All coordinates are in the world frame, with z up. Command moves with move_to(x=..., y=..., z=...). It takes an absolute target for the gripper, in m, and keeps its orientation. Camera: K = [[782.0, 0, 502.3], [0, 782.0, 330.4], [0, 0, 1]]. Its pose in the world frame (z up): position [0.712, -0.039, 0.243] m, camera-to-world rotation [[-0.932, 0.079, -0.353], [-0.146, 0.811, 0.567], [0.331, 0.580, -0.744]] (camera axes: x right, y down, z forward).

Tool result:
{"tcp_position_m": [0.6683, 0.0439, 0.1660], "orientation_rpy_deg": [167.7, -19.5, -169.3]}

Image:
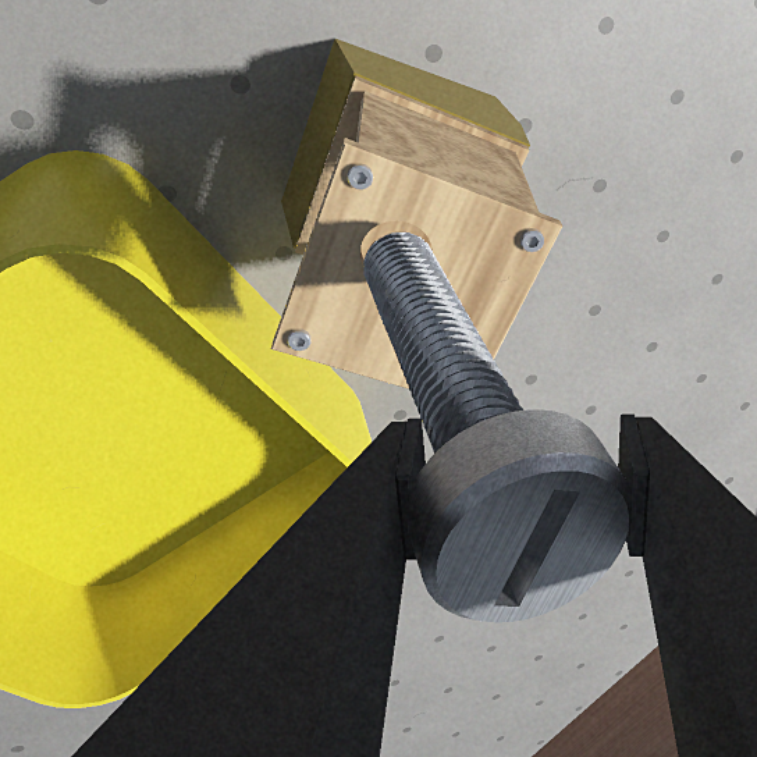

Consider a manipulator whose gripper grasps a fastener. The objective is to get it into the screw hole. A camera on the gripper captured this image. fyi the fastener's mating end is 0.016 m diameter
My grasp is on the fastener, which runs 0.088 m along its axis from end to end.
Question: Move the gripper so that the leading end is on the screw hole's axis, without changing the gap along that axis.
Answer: move_to(x=0.6684, y=0.0449, z=0.1660)
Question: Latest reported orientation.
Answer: [167.7, -19.5, -169.3]
